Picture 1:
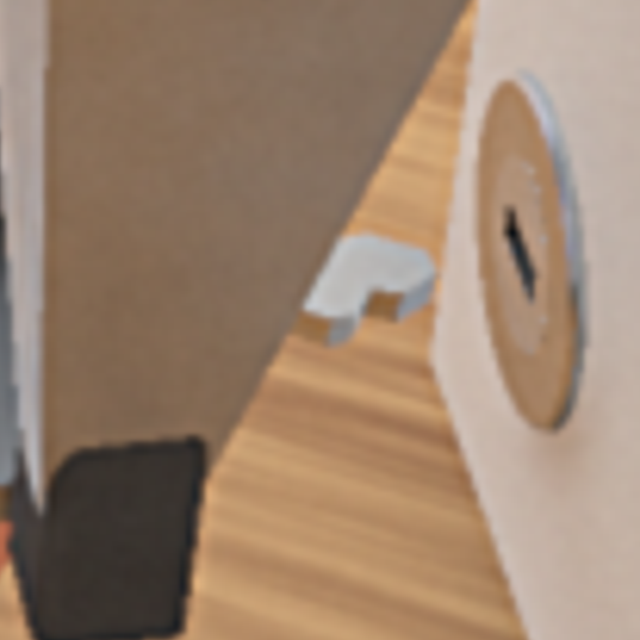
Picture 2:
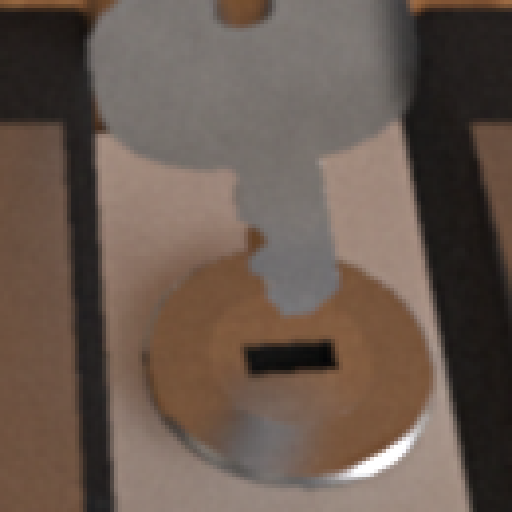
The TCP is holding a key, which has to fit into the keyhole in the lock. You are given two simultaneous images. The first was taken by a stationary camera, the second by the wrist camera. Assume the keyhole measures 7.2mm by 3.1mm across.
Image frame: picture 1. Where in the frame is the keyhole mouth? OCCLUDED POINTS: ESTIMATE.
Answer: (520,253)
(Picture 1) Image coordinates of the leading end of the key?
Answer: (427,276)
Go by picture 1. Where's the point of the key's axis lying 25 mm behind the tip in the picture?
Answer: (70,355)
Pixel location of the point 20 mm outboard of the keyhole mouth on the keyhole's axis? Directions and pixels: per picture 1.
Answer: (212,285)
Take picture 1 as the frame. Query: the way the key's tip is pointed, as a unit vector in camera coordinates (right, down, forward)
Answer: [0.95, -0.22, 0.24]
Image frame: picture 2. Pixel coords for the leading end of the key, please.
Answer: (296,300)
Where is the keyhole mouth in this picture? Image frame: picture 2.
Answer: (290,357)
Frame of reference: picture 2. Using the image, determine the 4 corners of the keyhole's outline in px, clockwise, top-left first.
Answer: (241,345), (332,339), (339,370), (247,376)
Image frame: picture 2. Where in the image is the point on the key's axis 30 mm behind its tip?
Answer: (252,54)
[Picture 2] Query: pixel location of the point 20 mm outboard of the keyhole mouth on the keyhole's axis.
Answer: (321,190)
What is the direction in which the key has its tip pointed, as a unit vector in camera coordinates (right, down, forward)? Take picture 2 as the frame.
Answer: [0.21, 0.59, 0.78]
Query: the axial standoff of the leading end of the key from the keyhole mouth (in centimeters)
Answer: 0.59 cm
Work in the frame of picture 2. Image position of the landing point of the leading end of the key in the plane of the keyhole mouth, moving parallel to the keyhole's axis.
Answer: (287,346)
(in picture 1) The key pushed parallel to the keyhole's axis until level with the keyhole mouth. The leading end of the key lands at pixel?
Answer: (519,266)
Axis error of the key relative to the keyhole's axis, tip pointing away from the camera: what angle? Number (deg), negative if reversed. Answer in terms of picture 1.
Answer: 12
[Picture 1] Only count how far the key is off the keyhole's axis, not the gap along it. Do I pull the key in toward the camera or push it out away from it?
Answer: Pull it in toward the camera, 0.7 mm.
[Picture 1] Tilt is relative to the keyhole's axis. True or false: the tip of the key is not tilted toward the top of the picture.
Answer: False
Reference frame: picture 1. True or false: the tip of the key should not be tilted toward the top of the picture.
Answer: True
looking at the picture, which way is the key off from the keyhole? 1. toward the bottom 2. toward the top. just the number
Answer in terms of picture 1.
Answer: 1
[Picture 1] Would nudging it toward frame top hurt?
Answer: No
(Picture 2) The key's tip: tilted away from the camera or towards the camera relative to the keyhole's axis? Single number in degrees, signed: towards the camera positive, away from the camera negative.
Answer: -7
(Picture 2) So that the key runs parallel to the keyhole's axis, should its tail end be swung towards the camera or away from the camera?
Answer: away
